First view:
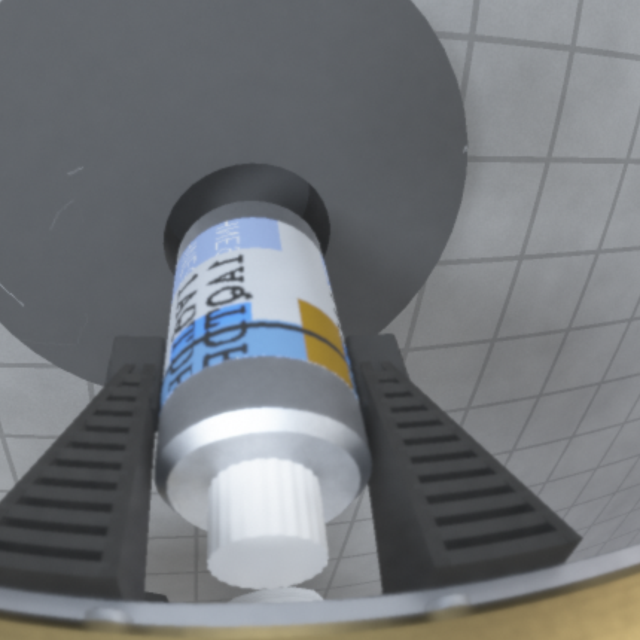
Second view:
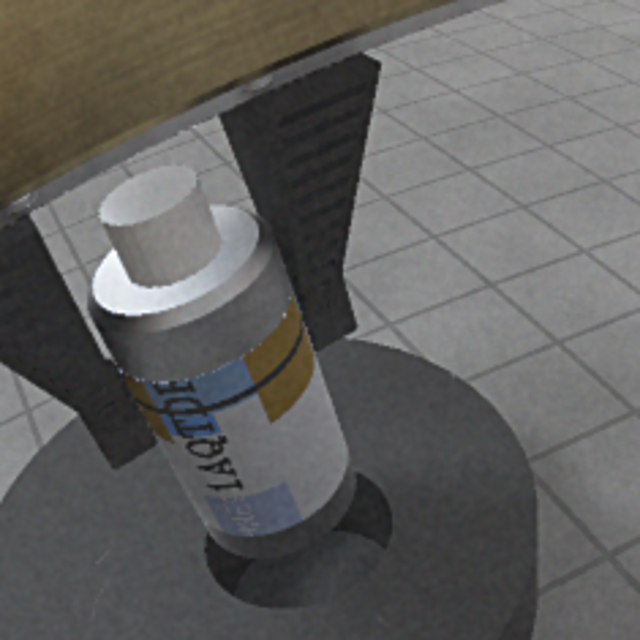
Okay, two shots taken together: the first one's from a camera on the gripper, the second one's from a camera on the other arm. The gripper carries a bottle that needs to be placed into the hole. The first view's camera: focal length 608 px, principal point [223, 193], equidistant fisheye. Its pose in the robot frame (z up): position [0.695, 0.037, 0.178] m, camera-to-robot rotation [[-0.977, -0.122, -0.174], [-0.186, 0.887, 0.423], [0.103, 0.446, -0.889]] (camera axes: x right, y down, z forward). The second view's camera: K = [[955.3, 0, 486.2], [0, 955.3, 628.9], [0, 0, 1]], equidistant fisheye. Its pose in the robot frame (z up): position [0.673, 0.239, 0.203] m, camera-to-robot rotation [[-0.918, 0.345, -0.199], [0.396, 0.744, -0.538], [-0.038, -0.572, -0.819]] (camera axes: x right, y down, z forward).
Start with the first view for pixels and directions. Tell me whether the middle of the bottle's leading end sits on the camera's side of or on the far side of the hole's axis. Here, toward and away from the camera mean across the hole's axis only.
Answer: Camera's side
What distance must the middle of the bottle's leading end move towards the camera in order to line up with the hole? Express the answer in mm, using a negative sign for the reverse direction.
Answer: -1
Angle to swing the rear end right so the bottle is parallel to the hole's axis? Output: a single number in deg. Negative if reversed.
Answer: 5.8
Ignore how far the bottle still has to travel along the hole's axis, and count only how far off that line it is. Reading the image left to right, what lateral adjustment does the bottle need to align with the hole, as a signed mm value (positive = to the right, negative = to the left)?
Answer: +1 mm
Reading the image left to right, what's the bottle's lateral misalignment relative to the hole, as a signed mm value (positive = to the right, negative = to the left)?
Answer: -1 mm
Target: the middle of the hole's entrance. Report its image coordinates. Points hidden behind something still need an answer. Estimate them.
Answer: [248, 240]
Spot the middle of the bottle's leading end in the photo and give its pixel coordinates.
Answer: [249, 259]
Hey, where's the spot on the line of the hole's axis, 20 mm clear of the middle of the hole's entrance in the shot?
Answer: [261, 290]
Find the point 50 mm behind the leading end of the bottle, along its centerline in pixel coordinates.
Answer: [260, 436]
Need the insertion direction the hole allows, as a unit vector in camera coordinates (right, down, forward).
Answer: [-0.10, -0.45, 0.89]
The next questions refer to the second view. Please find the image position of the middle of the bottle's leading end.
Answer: [281, 499]
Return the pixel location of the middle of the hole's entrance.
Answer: [297, 531]
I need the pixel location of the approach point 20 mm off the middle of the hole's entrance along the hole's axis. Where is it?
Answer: [277, 462]
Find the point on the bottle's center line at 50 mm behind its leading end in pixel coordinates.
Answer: [195, 306]
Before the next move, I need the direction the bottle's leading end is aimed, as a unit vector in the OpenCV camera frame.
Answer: [0.12, 0.52, 0.85]
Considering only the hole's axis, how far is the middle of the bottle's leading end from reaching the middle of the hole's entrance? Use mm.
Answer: 9 mm
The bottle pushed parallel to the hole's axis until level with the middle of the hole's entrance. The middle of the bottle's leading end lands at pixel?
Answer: [290, 530]
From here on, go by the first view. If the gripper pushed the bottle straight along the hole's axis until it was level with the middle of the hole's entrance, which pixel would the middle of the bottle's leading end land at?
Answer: [243, 237]
